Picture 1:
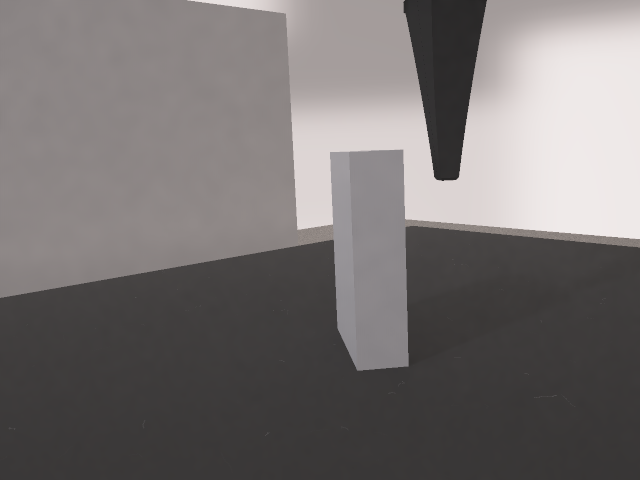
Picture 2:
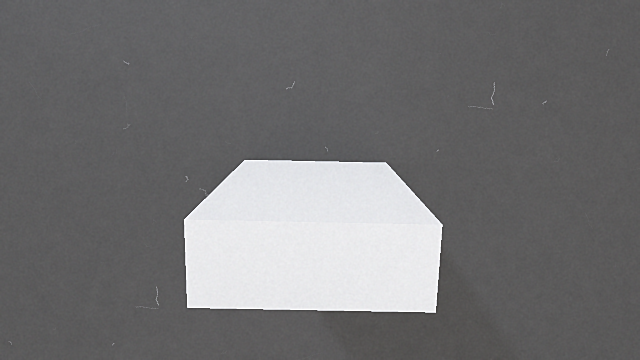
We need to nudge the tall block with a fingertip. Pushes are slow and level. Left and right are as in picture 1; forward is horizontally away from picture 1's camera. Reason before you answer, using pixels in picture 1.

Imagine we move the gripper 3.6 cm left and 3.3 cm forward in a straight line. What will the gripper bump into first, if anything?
Path of the gripper's tip: (446, 180) to (365, 179)
Height above the table: 7.8 cm to 7.8 cm
After 3.5 cm, a finger hits the tall block at (372, 150).
Answer: The tall block
